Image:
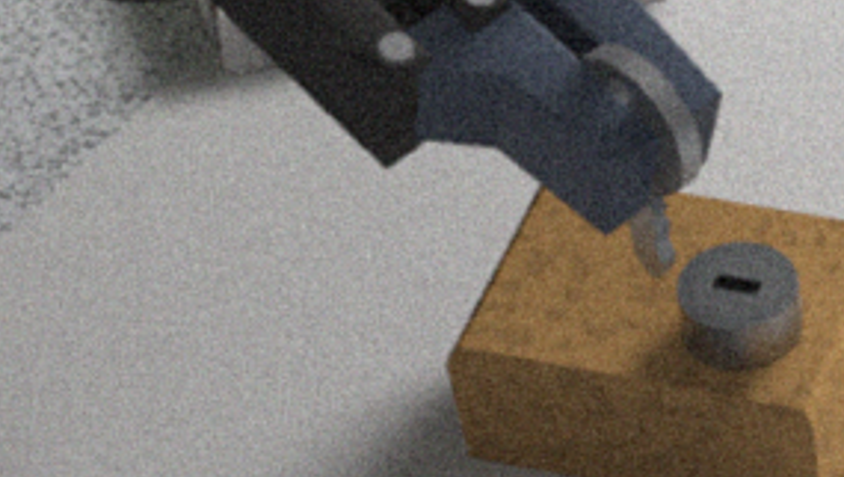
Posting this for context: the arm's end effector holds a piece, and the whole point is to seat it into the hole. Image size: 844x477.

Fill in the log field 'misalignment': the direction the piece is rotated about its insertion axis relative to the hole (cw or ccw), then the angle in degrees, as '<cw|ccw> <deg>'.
cw 27
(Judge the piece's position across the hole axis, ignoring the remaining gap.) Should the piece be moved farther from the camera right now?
No
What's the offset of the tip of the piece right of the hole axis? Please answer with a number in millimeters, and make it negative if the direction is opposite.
-11
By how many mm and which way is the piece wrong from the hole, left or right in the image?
11 mm left
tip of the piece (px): [658, 271]
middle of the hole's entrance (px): [737, 284]
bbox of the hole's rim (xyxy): [711, 273, 763, 295]
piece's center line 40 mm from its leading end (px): [626, 65]
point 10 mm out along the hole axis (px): [731, 235]
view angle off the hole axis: 45°
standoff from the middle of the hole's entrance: 0 mm
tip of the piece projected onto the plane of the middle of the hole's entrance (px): [659, 272]
